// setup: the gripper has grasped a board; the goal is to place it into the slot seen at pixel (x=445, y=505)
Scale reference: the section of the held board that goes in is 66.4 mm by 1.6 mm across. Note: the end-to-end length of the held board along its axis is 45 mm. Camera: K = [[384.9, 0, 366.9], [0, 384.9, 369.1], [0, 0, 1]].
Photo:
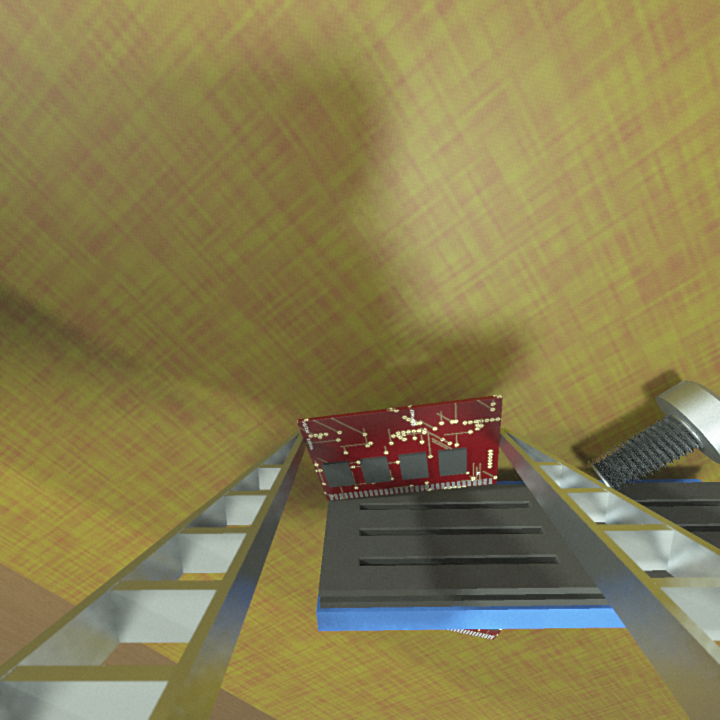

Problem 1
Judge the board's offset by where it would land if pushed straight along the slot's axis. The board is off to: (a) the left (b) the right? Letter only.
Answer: a

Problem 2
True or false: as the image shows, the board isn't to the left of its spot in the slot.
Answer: False

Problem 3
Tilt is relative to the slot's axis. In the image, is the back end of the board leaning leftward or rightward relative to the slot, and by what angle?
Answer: Leftward, 6°

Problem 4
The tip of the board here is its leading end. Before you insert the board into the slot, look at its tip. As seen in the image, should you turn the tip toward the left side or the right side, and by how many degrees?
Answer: The left side, 6 degrees

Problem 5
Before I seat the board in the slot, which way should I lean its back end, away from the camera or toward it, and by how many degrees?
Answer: Away from the camera, by 13 degrees.

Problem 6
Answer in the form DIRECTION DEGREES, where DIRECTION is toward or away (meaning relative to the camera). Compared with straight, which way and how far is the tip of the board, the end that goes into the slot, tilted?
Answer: away 13
